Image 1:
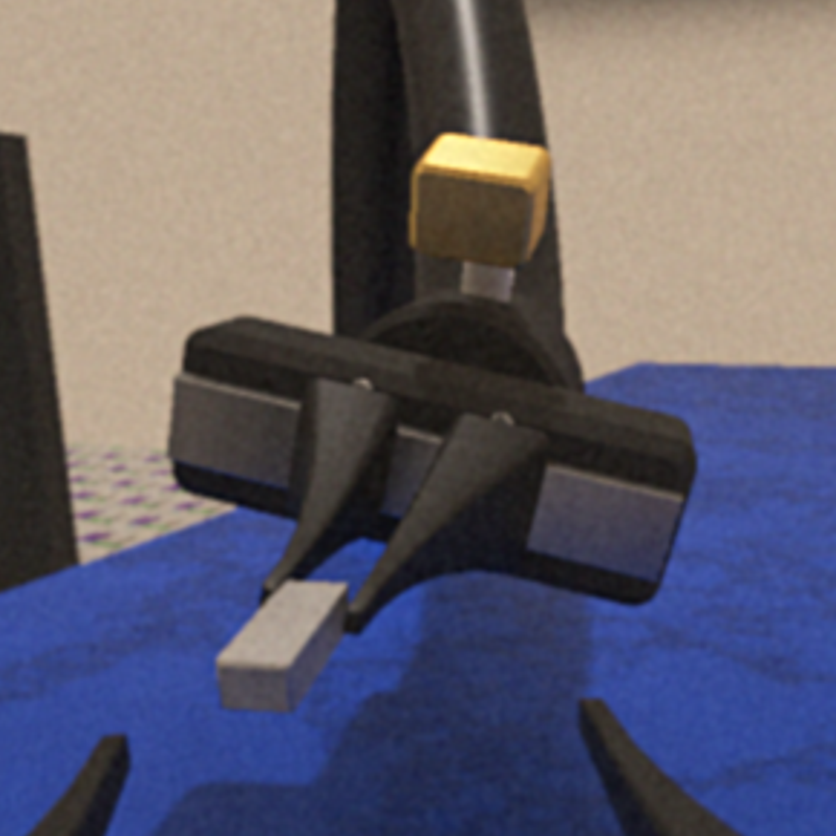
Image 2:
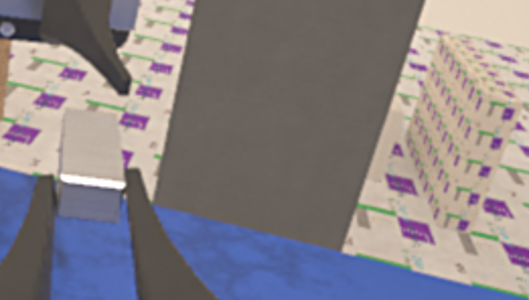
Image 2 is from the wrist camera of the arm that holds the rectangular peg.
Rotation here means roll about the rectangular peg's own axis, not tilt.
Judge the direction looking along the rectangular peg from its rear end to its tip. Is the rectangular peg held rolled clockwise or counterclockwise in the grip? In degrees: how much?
Clockwise, 13 degrees
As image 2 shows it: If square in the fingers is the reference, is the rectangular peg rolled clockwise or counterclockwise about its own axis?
Clockwise
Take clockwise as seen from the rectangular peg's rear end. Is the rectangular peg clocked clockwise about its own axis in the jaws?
Yes
